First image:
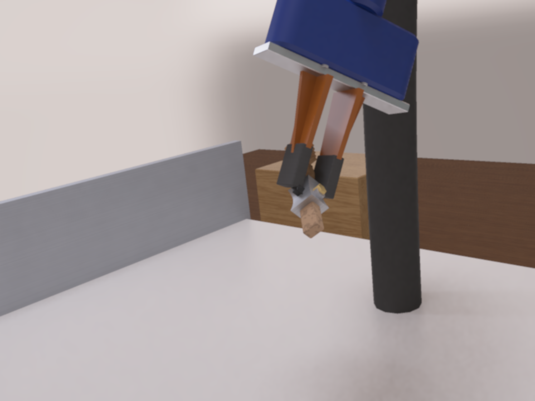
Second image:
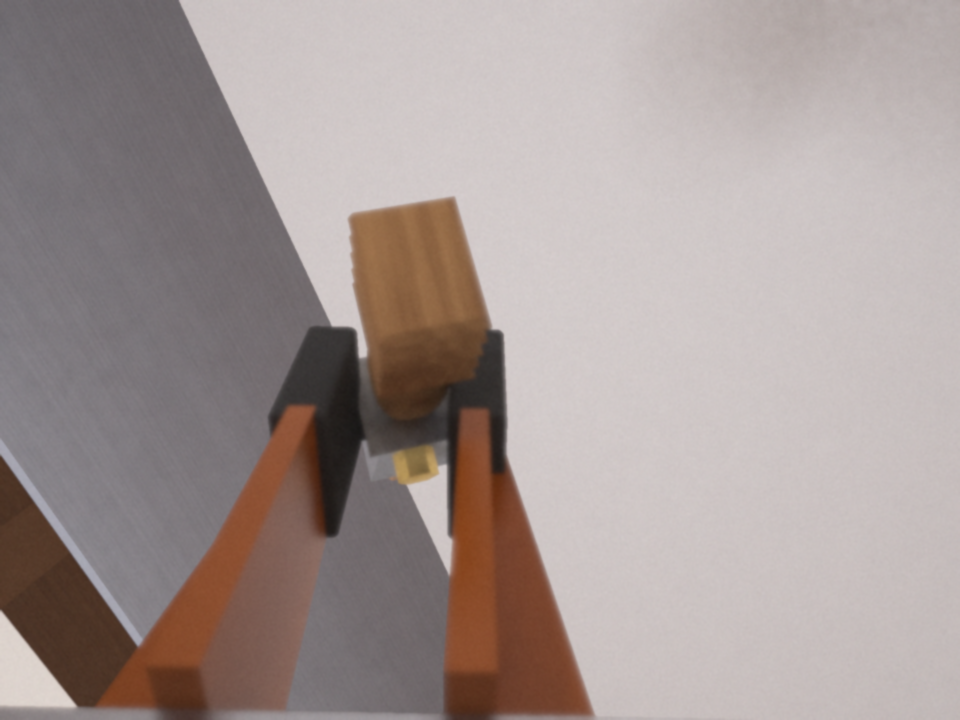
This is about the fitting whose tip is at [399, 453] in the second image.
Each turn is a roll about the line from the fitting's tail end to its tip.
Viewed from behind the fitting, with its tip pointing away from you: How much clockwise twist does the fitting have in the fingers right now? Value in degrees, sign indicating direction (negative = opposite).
-16
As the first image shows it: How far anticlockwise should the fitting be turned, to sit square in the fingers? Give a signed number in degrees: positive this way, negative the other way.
16
